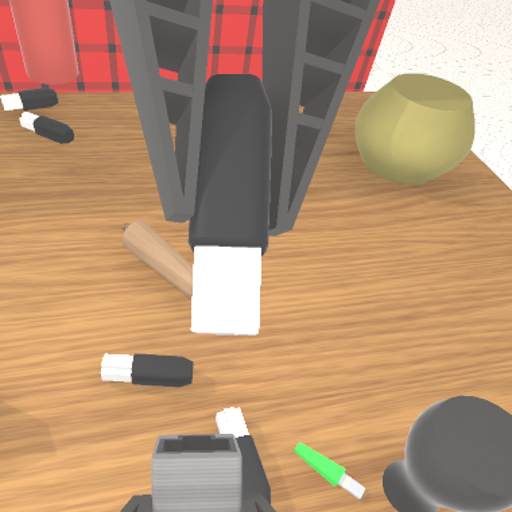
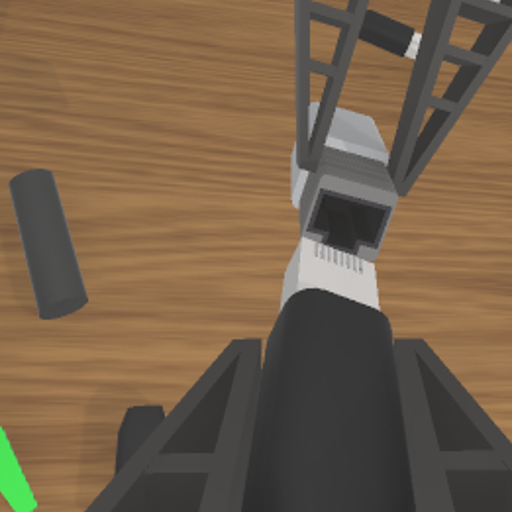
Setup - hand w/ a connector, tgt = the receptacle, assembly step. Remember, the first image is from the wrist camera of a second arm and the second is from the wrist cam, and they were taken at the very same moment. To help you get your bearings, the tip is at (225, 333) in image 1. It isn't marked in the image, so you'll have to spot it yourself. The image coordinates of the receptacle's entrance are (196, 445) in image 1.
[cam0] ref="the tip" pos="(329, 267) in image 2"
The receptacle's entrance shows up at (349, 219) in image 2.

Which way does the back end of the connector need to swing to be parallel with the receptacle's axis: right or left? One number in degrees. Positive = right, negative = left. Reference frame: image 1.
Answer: -2.6
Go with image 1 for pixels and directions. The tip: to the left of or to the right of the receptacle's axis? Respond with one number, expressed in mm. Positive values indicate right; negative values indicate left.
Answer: 5.2
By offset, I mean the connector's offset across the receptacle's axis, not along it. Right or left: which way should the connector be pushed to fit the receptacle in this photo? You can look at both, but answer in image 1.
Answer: It should be pushed to the left.
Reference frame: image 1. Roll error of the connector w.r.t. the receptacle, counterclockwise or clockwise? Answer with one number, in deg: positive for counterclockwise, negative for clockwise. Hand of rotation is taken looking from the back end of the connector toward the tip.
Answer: -5.9
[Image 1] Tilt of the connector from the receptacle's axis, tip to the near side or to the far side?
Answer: Near side
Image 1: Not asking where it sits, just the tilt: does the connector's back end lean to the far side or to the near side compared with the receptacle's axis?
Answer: Far side
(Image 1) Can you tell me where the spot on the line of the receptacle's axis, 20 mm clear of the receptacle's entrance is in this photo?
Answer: (196, 333)
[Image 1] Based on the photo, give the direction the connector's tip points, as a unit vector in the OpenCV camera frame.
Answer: [-0.04, 1.00, -0.07]
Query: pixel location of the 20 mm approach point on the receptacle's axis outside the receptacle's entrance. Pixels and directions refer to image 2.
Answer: (361, 278)
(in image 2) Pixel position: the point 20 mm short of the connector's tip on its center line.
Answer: (328, 365)
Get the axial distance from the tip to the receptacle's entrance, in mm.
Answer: 20.0 mm
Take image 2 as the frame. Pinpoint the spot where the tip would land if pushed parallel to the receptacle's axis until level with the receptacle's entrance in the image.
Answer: (322, 209)
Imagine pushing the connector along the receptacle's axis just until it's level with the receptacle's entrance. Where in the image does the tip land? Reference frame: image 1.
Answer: (225, 445)
